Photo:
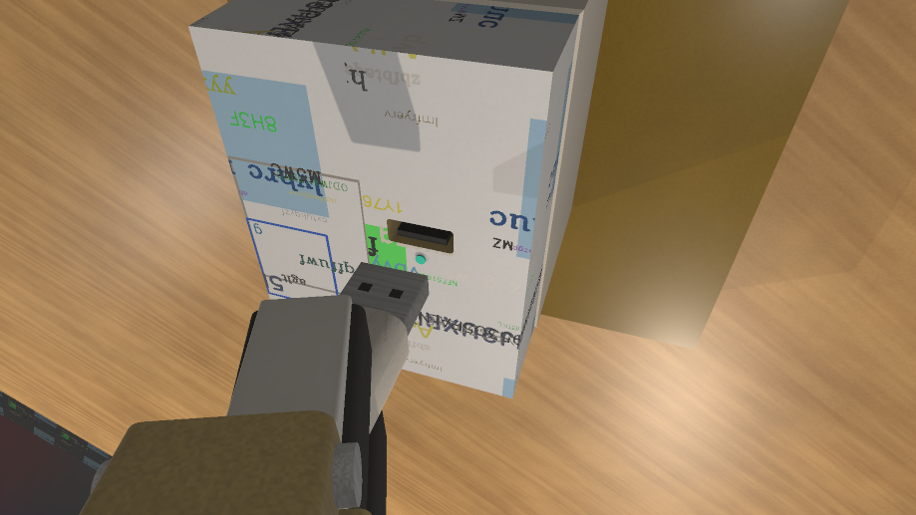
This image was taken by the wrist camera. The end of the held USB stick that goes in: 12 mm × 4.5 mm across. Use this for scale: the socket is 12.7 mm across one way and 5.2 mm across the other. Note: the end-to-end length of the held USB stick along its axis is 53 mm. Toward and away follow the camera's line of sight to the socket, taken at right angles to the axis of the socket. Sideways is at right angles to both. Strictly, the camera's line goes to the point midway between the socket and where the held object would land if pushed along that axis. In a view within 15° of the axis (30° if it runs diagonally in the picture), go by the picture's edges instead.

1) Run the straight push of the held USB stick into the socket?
Yes. It's lined up and straight, so guide it straight in.

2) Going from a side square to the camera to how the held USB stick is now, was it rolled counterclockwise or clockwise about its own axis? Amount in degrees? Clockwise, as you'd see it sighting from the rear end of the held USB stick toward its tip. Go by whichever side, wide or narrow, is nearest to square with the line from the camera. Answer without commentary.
Counterclockwise, 26.5°

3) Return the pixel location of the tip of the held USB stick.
(395, 277)

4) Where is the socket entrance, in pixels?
(419, 236)

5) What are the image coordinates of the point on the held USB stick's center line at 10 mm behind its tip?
(371, 319)

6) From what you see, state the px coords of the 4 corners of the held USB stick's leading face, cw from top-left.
(361, 260), (428, 274), (429, 294), (364, 280)

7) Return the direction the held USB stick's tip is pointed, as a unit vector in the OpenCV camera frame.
[0.33, -0.65, 0.69]

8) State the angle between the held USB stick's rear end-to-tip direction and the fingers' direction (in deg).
22.3°

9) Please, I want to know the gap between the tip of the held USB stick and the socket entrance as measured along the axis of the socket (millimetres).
11 mm

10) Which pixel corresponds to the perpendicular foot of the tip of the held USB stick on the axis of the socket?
(396, 277)

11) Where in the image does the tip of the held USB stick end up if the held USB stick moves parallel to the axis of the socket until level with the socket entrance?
(419, 236)

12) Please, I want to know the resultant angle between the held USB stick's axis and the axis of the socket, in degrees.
0.4°
